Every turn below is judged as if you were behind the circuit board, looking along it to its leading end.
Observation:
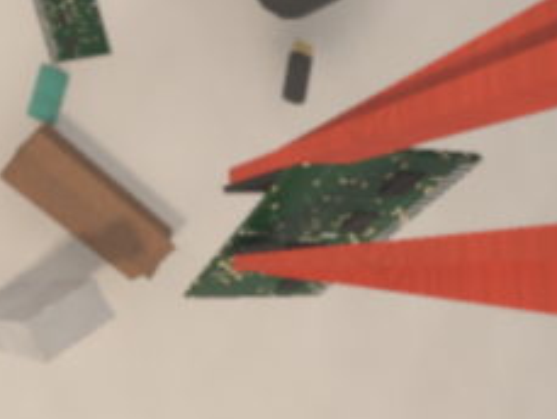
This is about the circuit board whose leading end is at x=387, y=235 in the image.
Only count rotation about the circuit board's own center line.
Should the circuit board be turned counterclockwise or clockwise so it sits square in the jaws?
Clockwise

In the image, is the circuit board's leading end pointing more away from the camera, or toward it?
Away
